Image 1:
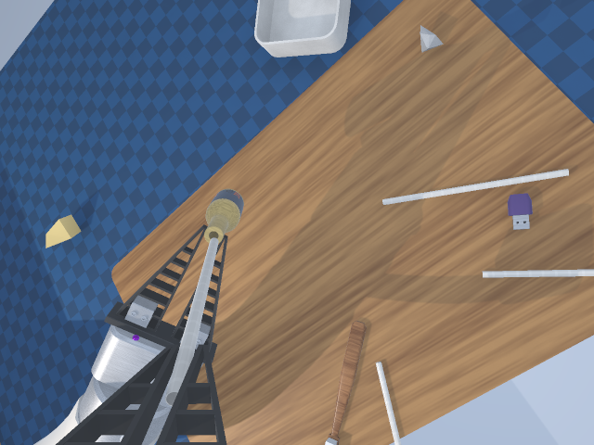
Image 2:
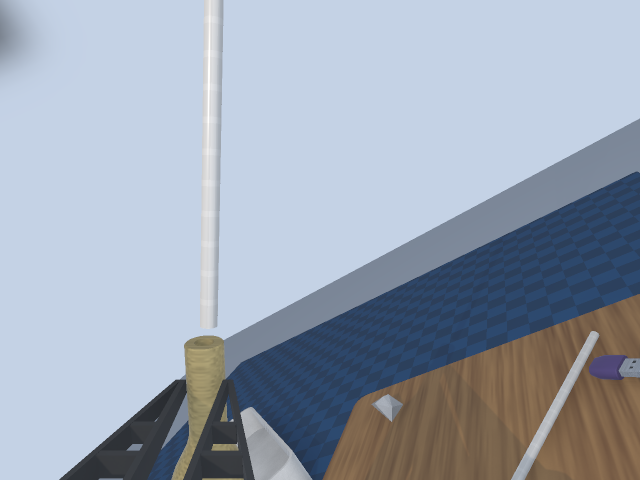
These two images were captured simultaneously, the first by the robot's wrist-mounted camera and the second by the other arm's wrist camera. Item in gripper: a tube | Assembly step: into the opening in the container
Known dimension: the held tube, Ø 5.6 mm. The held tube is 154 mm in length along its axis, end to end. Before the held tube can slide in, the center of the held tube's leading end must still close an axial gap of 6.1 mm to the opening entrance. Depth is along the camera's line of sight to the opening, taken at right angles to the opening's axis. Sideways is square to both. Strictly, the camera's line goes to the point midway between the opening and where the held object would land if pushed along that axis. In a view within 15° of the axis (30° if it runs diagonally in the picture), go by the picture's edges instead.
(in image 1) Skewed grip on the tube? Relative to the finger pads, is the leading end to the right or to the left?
left
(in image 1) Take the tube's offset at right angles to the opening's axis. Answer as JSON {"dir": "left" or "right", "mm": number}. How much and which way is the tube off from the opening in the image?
{"dir": "right", "mm": 2.0}
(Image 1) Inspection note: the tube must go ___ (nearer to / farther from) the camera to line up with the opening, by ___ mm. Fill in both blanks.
Nearer to, 1.5 mm
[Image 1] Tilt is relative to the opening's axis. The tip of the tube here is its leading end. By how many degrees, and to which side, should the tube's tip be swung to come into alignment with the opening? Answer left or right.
3 degrees, right
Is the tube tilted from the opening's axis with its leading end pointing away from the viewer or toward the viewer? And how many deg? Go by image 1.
2° away
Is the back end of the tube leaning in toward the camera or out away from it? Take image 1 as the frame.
toward
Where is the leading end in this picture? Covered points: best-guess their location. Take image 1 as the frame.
[214, 241]
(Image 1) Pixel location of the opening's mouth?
[213, 235]
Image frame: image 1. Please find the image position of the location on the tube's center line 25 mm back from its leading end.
[211, 254]
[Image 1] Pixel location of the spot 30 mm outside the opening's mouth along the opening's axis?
[206, 250]
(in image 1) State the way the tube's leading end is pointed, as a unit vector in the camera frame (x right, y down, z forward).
[-0.11, -0.28, 0.95]
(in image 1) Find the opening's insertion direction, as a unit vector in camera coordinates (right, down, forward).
[-0.05, -0.29, 0.96]
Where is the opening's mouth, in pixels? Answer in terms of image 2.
[204, 342]
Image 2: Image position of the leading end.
[208, 325]
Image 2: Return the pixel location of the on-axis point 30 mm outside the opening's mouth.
[199, 252]
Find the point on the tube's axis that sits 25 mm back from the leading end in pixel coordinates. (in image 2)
[209, 249]
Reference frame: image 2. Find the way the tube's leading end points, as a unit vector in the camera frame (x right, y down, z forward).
[-0.05, 0.99, 0.15]
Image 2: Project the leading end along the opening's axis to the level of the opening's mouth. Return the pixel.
[209, 343]
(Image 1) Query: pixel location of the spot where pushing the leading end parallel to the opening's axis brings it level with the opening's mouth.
[215, 238]
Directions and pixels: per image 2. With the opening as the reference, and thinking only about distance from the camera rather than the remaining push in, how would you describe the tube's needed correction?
Further from the camera
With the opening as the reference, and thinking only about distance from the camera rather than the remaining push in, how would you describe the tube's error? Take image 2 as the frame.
Closer to the camera than the target
